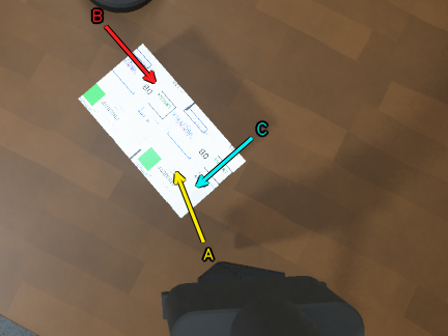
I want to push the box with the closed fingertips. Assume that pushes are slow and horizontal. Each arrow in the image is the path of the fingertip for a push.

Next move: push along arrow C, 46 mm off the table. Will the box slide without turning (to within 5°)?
No
